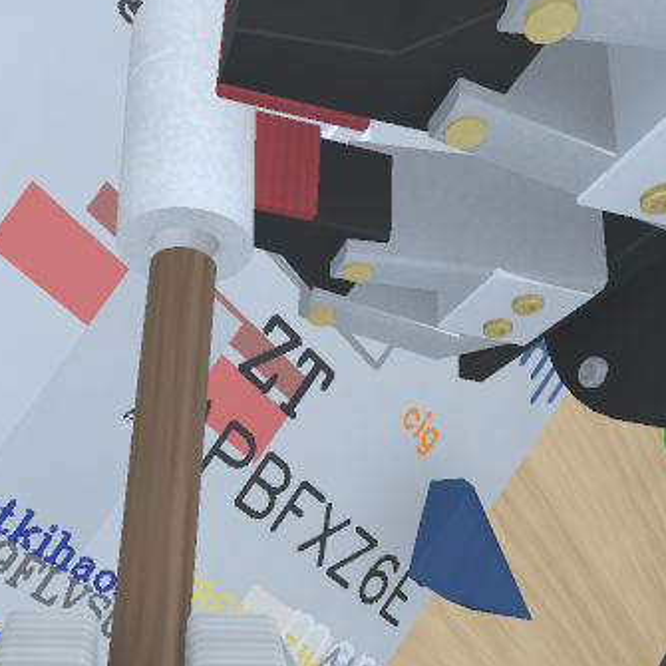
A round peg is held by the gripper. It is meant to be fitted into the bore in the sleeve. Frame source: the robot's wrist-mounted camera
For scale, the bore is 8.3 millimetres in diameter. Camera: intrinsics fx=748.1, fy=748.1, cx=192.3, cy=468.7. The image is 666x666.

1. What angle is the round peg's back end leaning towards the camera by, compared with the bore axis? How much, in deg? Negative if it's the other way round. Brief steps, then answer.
If it were straight, the round peg would be seen about 58° from end-on
It's seen about 57° from end-on
Its back end leans 58 - 57 = 1° closer to the camera, so its tip points farther from the camera
Final answer: 1

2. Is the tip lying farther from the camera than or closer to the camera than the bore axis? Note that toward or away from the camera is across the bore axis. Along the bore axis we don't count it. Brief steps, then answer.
Tip at (183, 266), bore at (184, 249)
Gap along the axis ≈ 5.0 mm
Pushed straight in, it lands at (184, 229)
Its miss has a component of 20.7 px closer to the camera
Scale that way ≈ 4.83 px/mm
Offset = 20.7 / 4.83 = 4.3 mm
Final answer: closer

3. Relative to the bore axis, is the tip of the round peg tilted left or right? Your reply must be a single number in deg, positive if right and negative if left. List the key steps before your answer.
Tip at (183, 266)
30 mm back along its center line: (160, 519)
If it were straight, that would be at (171, 521)
The difference has a component of 11.4 px left
At about 9.71 px/mm, that's 11.4 / 9.71 = 1.2 mm
Its back end leans asin(1.2 / 30) = 2° that way, so its tip points right
Final answer: 2

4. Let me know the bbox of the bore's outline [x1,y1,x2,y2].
[150, 229, 218, 268]

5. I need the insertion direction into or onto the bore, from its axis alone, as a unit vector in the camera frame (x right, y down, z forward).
[0.04, -0.96, 0.28]

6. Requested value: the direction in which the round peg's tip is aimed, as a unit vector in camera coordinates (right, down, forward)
[0.07, -0.95, 0.31]

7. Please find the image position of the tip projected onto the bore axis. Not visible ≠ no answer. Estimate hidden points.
(182, 285)

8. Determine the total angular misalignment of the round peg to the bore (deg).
3°
